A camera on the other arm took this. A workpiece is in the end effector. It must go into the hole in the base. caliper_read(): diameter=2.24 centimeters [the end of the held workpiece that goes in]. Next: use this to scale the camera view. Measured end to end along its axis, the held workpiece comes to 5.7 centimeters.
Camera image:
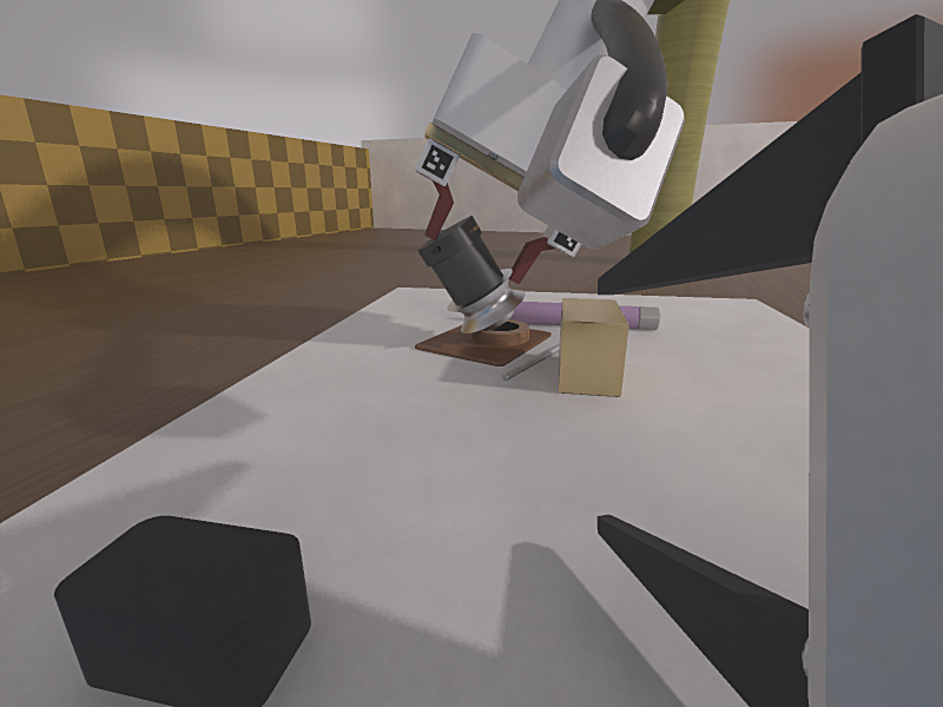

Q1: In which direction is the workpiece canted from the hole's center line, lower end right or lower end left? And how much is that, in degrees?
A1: 31° right
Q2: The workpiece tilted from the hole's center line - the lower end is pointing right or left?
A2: right
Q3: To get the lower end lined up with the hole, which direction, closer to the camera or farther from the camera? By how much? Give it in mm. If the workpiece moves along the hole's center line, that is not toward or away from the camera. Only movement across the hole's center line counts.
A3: Can't tell exactly from this view: probably between 7 mm farther and 18 mm farther. I'd look again from closer, or from another side.
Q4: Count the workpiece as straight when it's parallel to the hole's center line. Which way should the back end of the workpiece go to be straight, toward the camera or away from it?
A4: Away from the camera, by 6°.
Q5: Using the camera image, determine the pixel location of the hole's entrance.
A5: (500, 325)
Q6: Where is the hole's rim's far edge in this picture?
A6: (500, 321)
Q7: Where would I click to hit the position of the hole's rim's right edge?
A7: (519, 326)
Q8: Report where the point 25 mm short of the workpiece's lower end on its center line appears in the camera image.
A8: (475, 283)
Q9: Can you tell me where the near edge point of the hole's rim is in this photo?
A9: (500, 331)
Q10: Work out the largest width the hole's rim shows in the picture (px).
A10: 38
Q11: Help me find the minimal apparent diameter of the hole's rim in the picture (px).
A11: 10
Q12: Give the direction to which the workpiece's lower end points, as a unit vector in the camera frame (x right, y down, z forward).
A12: [0.52, 0.79, 0.33]
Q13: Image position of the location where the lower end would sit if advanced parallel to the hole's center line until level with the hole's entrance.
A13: (497, 330)
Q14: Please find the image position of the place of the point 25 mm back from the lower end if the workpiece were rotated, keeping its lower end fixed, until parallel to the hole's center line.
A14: (498, 276)
